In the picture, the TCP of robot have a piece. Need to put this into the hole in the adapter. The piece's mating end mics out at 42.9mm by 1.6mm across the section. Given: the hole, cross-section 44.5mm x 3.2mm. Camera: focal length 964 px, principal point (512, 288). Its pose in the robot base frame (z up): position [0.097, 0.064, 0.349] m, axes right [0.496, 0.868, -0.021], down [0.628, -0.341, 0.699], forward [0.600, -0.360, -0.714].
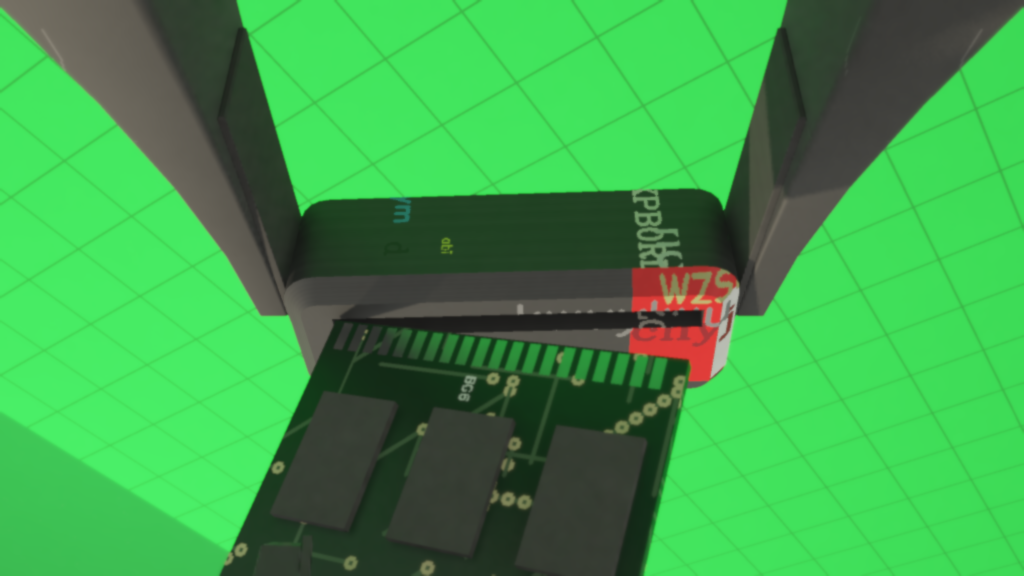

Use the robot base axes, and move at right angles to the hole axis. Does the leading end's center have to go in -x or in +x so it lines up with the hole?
+x
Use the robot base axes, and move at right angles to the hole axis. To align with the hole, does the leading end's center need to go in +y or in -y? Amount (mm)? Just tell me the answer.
-y, 1 mm
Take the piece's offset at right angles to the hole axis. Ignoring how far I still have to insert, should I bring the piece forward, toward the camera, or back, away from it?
I should bring it back.
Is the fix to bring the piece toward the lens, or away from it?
Away from the lens, 5 mm.
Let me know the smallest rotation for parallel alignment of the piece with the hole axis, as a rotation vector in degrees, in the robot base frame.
[-19, -1, 1]
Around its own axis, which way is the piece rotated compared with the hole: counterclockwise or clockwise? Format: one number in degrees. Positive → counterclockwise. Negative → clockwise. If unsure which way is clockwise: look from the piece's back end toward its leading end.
12.9
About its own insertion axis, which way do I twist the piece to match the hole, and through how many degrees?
Clockwise, through 12.9 degrees.
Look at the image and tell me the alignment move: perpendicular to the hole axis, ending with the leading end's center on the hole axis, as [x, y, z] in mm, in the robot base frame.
[5.4, -1.0, -0.3]
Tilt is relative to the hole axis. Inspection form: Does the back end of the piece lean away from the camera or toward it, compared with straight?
The back end leans 10.9° away from the camera.
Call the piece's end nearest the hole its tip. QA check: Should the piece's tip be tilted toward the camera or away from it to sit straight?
The tip should be tilted 10.9° away from the camera.
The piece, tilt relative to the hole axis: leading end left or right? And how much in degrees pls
right, 16.3°
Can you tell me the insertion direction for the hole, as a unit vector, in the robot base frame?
[-0.06, 0.02, -1.00]
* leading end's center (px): (501, 340)
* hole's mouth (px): (517, 323)
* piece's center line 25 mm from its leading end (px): (426, 554)
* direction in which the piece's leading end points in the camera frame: [0.29, -0.82, 0.50]
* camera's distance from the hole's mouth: 11.6 cm
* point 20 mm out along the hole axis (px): (516, 466)
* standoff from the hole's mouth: 7 mm
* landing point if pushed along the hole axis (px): (501, 294)
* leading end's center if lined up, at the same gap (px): (517, 369)
